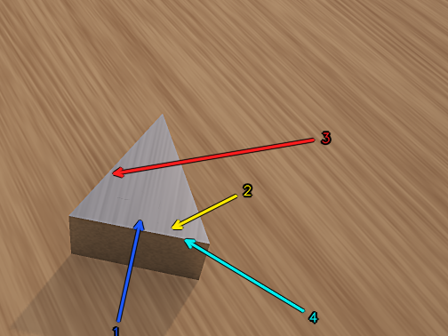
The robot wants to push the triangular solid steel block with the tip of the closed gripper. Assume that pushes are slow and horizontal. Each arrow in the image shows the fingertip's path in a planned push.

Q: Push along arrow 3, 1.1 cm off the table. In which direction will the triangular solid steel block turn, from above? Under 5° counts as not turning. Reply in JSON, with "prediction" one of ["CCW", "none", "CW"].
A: {"prediction": "CCW"}
